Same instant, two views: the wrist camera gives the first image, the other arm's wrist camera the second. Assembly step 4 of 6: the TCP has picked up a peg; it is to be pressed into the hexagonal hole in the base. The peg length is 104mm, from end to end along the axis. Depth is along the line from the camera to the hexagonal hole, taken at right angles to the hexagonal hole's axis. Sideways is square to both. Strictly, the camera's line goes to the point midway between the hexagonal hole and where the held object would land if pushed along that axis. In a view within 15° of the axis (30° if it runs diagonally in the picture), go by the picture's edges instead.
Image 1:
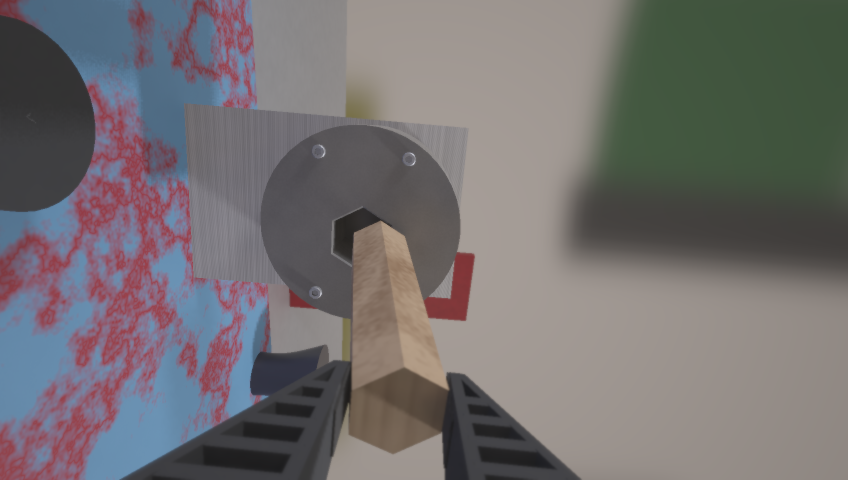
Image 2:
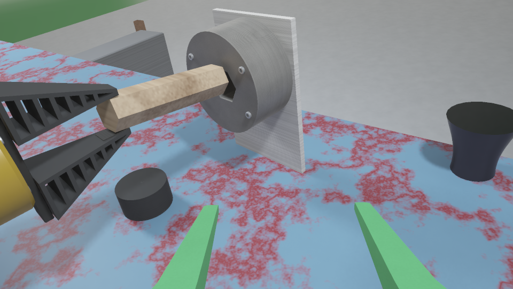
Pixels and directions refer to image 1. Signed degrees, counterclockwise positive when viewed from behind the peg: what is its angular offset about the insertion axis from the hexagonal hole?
-1.9
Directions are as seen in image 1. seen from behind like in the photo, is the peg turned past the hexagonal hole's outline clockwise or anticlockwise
clockwise
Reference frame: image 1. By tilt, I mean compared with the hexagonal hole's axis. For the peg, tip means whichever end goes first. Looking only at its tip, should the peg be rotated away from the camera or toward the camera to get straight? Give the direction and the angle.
Away from the camera, 2.2°
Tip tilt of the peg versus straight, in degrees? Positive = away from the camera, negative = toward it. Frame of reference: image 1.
-2.2°
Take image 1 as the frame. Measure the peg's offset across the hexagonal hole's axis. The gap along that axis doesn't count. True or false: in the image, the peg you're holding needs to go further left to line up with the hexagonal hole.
True
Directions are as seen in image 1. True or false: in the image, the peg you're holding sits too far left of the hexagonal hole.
False
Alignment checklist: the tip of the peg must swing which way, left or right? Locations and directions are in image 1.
right
